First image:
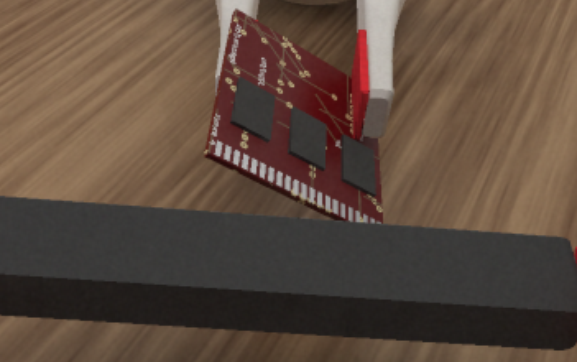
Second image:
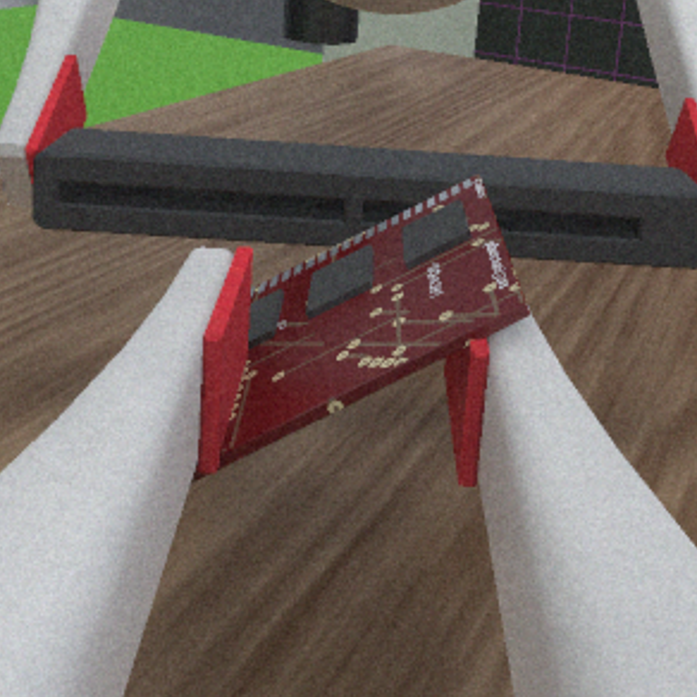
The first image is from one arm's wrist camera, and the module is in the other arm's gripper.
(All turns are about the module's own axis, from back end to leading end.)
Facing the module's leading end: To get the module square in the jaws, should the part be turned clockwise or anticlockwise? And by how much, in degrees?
32 degrees anticlockwise
